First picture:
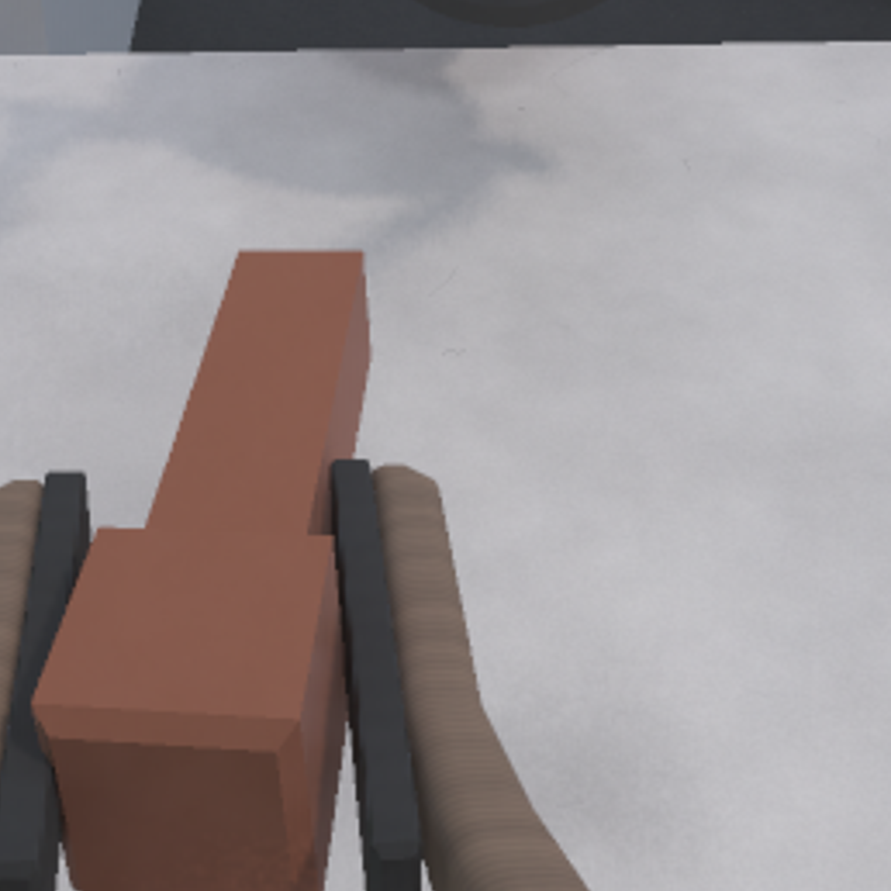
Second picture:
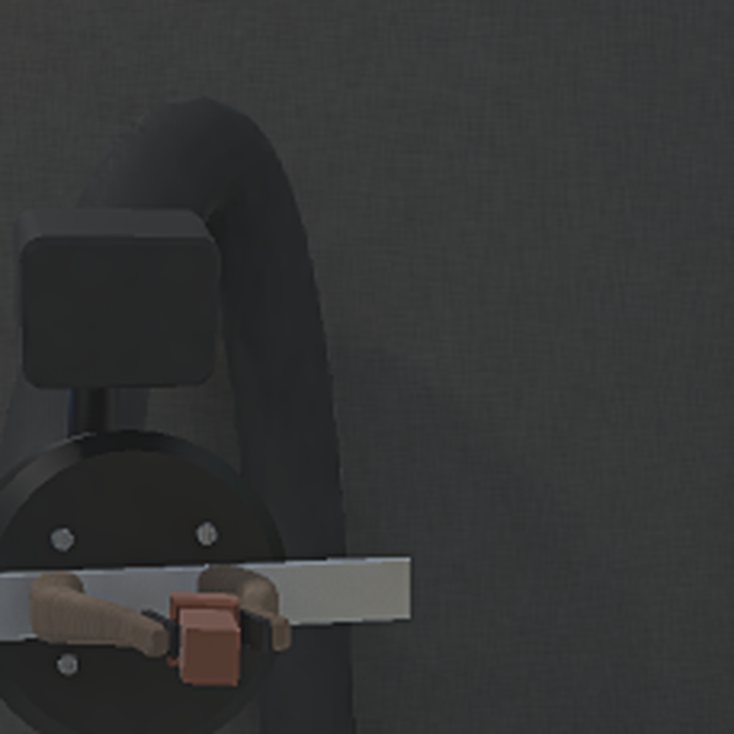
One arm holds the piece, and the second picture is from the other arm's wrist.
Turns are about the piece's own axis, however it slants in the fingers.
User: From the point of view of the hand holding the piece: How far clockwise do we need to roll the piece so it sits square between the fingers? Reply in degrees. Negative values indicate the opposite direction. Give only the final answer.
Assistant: 4
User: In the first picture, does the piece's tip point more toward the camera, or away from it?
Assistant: Away
